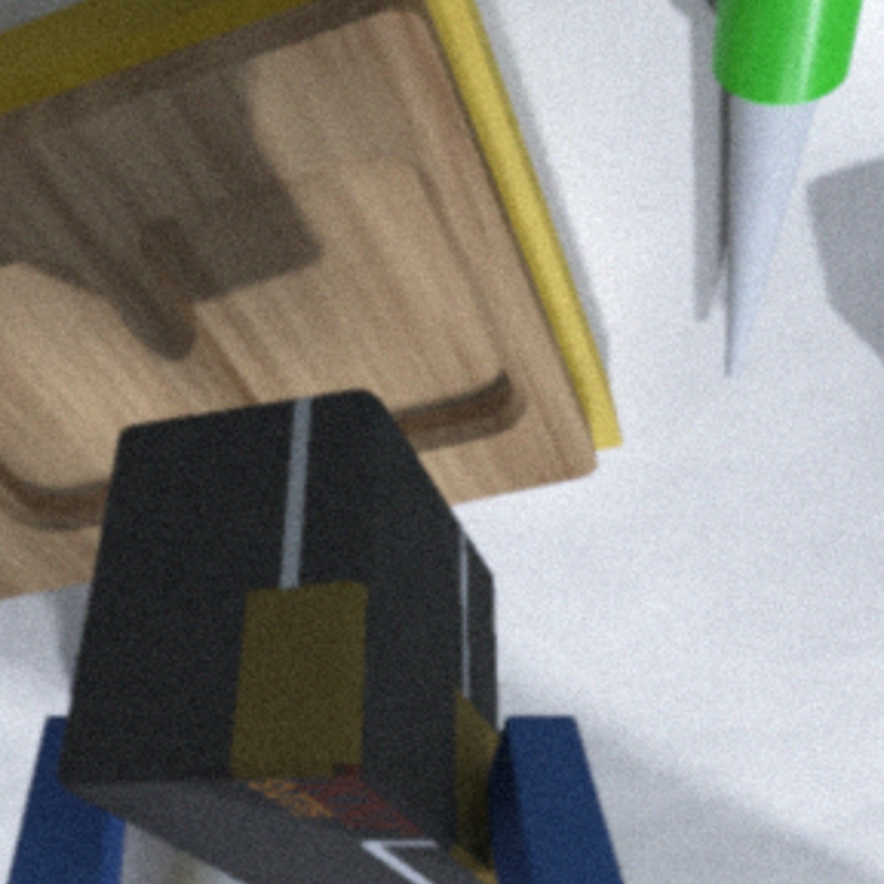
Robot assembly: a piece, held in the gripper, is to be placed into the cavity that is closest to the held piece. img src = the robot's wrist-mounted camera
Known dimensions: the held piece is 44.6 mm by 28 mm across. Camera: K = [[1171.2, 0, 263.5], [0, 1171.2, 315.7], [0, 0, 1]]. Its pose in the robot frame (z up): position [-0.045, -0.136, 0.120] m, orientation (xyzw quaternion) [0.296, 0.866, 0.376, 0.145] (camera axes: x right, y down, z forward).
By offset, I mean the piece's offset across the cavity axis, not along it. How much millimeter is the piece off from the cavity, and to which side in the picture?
2 mm to the left

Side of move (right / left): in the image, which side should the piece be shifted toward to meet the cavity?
Right

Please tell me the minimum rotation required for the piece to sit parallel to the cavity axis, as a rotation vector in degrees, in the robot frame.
[3, -7, 0]

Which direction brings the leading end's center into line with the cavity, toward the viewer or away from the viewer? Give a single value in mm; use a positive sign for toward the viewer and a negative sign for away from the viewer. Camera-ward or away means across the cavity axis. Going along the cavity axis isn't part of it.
-6

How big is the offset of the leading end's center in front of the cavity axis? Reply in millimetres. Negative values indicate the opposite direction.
+6

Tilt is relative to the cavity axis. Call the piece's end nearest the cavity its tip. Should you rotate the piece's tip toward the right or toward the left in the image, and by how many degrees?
Toward the left, 4°

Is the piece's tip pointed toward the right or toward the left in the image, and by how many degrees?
Toward the right, 4°

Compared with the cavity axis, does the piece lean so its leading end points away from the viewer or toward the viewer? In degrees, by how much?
6° toward

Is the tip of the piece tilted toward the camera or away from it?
toward

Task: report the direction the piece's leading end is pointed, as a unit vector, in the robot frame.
[-0.11, -0.05, -0.99]

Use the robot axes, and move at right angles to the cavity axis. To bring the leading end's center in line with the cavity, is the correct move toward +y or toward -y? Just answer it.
+y

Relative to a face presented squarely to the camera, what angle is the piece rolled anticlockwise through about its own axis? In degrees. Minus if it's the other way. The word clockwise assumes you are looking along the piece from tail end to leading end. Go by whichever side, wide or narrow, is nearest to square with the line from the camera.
+23

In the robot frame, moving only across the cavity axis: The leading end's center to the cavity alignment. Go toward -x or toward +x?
+x

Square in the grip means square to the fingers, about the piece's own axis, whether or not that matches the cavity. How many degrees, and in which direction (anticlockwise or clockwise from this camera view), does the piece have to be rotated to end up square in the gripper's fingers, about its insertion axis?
24°, clockwise

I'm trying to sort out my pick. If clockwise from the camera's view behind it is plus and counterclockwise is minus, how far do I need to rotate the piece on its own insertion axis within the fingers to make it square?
24°

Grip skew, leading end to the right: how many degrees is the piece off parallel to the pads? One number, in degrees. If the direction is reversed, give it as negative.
+5

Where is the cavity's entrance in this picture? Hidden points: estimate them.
(337, 338)

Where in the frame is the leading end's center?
(321, 506)

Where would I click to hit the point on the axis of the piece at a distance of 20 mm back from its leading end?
(310, 686)

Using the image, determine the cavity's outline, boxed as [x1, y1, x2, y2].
[119, 152, 524, 474]

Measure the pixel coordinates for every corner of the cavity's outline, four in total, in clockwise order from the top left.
(119, 241), (403, 152), (524, 420), (289, 474)

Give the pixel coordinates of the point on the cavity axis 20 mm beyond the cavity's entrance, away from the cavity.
(340, 464)

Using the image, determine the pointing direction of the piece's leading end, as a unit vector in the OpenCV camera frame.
[0.09, -0.81, 0.59]

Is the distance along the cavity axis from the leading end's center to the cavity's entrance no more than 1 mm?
no

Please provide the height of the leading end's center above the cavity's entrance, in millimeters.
30

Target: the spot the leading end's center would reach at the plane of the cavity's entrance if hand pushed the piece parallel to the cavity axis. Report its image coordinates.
(320, 309)
